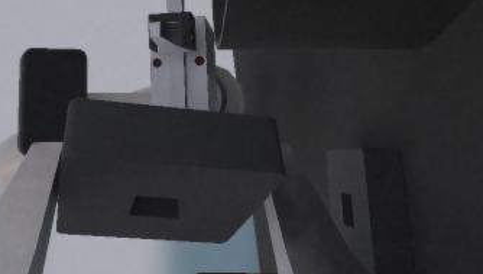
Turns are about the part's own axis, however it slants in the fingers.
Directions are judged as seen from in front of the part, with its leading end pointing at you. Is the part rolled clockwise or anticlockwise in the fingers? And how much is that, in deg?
anticlockwise, 11°

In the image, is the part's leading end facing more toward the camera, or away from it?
away

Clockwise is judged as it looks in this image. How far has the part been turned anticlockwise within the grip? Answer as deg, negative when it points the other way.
-11
